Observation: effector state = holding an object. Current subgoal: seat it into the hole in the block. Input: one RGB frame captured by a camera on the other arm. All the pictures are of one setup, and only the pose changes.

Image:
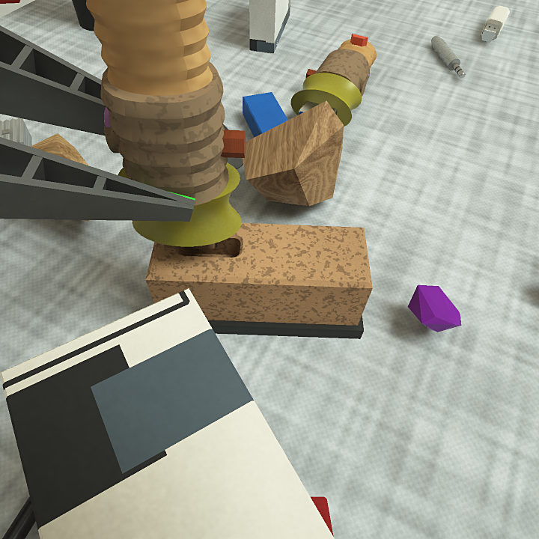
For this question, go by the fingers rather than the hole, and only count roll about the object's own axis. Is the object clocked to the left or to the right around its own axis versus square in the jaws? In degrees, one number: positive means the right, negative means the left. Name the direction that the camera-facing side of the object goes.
0
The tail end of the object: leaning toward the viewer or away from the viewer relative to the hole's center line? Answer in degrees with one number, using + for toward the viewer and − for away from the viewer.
0
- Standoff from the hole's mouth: 1.2 mm

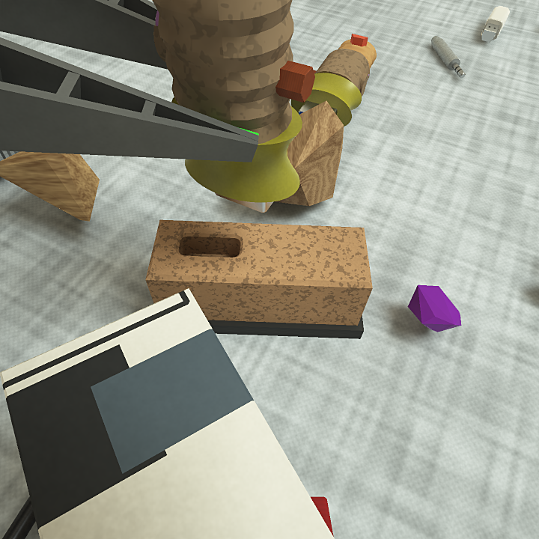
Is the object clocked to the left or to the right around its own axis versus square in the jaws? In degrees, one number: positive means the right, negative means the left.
-27
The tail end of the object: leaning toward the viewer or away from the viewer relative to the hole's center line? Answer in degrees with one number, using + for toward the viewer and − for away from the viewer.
0
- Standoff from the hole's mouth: 23.5 mm

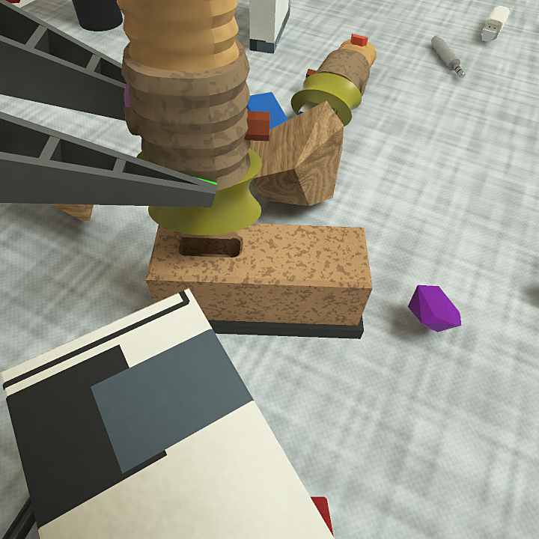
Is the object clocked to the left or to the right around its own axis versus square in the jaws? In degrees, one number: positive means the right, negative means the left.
0
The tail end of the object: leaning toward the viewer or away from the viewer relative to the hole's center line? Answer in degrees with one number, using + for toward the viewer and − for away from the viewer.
0
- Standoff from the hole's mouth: 7.0 mm

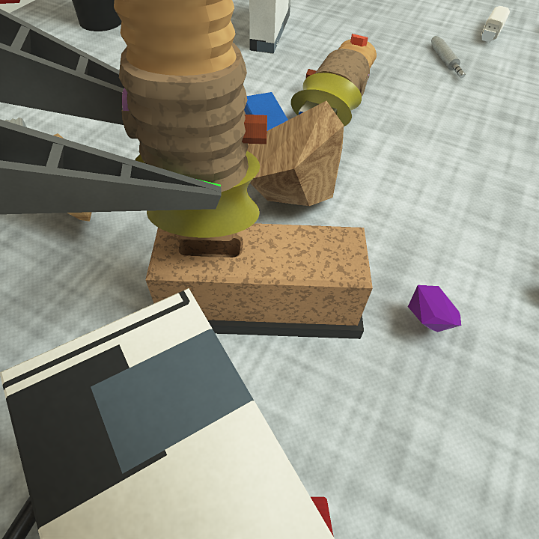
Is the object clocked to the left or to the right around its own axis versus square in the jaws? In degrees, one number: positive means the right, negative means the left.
-7
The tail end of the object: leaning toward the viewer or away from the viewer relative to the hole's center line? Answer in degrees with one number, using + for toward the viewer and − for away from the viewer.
0
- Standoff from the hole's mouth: 6.2 mm

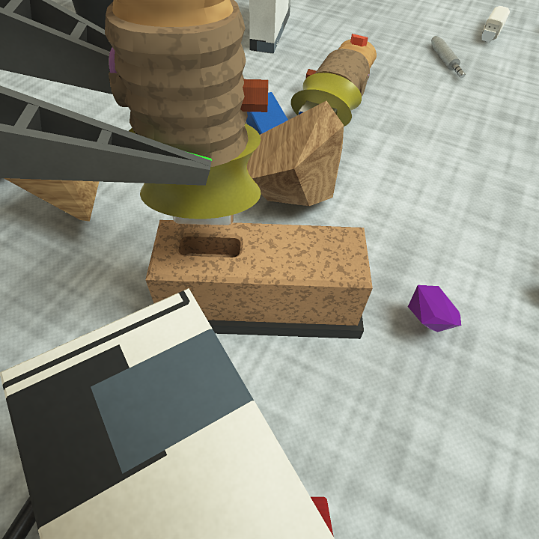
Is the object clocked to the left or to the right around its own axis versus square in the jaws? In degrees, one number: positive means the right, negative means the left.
0
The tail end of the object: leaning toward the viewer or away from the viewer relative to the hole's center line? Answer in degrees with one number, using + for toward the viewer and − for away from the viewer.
-1
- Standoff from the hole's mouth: 16.1 mm
